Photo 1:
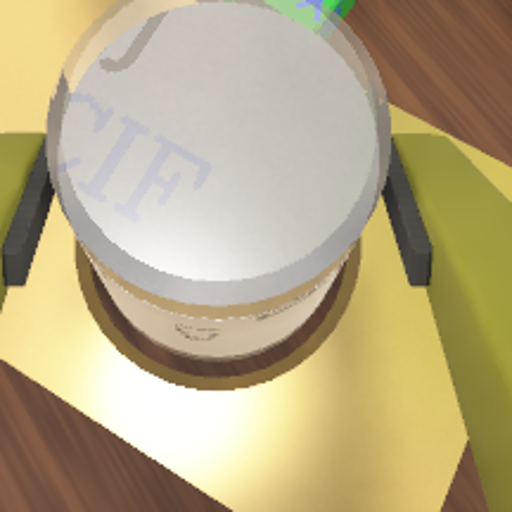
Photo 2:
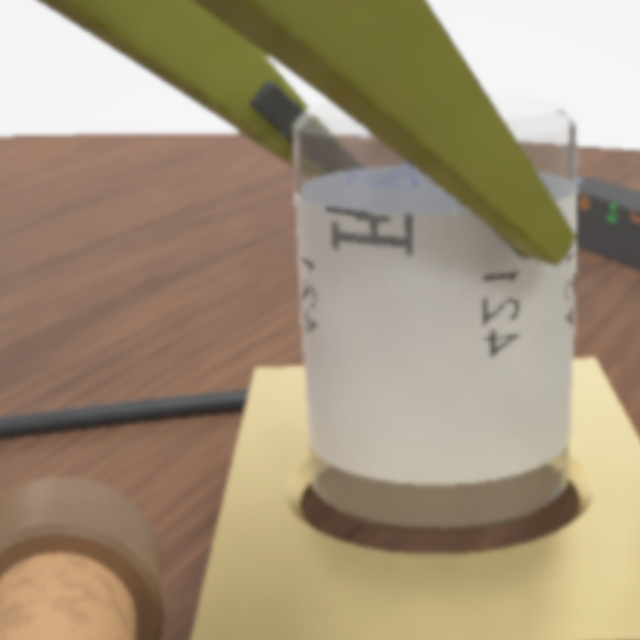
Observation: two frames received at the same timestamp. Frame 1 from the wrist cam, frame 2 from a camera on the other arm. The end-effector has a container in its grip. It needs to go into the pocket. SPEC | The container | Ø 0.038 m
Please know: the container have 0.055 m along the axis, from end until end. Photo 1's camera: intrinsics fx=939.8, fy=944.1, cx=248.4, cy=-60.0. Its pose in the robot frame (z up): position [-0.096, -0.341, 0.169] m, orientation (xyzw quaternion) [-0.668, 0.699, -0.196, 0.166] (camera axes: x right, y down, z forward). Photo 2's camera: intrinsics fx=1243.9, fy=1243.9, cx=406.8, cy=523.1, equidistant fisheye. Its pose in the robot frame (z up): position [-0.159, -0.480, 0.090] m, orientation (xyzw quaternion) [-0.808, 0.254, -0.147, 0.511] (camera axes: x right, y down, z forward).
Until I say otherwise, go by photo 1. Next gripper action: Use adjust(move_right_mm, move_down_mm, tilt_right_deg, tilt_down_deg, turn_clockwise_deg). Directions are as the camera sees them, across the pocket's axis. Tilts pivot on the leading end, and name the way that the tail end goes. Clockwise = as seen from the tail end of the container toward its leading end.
adjust(0.0, 0.0, 0, 0, 0)
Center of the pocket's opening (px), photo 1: (218,232)
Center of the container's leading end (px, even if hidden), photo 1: (218,232)
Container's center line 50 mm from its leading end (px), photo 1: (219,131)
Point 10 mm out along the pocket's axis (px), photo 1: (218,217)
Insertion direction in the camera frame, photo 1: [-0.03, 0.49, 0.87]
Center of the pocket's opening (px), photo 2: (439,484)
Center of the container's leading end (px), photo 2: (439,483)
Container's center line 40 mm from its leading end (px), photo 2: (436,216)
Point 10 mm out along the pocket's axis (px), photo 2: (439,420)
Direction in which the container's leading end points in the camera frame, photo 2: [0.02, 0.90, 0.44]
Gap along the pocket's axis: 0 mm
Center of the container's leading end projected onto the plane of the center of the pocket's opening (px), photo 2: (439,484)
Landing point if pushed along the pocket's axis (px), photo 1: (218,232)
